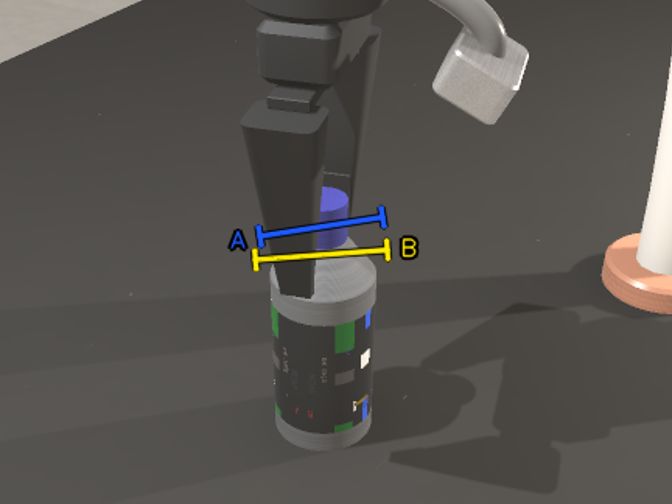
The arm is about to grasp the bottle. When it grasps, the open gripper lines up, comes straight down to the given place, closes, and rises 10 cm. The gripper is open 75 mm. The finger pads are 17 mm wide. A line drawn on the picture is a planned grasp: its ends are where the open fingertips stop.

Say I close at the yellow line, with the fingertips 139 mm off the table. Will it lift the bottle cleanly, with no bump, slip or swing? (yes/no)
no
